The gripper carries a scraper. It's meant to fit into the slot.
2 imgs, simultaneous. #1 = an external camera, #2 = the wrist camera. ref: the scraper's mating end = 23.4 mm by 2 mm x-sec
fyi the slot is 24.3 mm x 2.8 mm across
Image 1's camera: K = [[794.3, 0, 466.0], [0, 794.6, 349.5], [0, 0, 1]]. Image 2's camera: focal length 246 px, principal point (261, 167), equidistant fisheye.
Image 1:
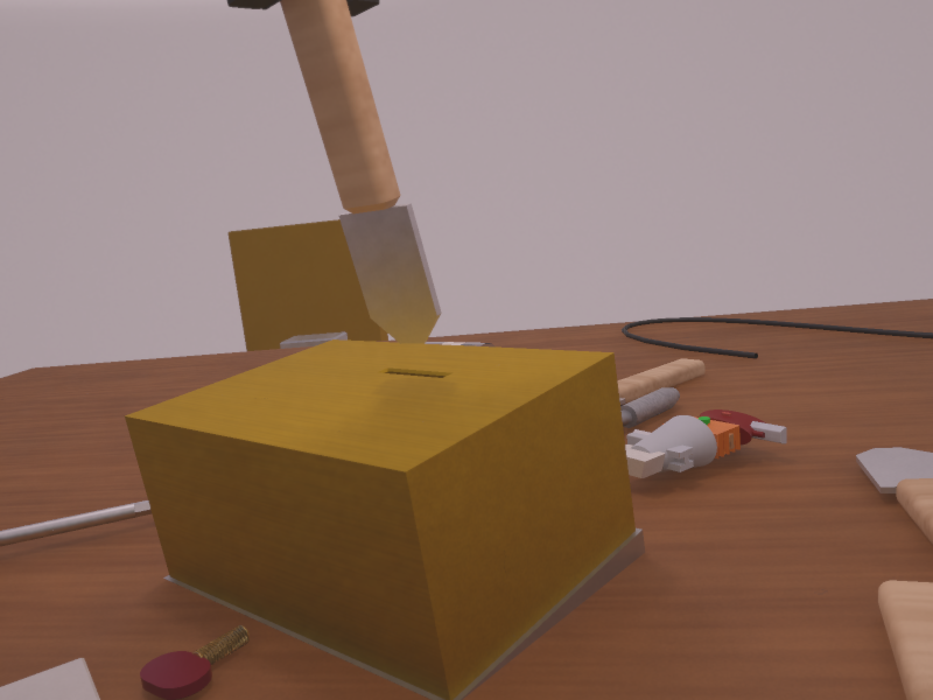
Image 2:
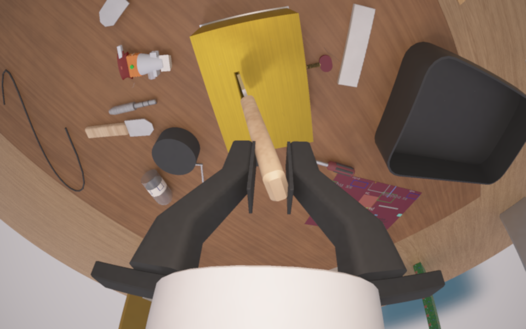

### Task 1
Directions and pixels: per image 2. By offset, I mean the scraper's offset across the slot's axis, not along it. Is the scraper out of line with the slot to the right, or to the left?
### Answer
right

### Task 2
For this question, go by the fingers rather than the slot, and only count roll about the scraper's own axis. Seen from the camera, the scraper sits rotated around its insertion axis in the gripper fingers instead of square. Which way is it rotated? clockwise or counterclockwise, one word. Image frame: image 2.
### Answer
counterclockwise

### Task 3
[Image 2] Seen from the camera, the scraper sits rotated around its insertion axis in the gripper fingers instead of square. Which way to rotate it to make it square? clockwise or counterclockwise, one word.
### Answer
clockwise

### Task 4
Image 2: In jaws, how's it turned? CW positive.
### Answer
-16°

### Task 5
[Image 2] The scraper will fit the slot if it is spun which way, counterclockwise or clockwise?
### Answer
clockwise

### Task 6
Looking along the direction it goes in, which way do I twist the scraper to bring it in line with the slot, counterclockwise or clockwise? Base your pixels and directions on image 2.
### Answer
Twist it 5° clockwise.

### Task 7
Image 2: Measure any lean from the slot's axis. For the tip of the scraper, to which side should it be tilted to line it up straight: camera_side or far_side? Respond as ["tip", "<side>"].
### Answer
["tip", "camera_side"]

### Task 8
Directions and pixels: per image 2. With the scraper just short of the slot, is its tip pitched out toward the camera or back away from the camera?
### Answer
Back away from the camera

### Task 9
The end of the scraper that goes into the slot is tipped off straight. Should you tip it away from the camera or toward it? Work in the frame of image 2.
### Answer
toward

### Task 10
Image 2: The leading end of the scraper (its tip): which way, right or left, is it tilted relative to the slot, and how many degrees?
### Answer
Left, 7°

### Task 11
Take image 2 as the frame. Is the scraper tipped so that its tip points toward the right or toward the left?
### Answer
Its tip points toward the left.

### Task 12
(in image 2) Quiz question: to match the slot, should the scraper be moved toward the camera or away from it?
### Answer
Away from it
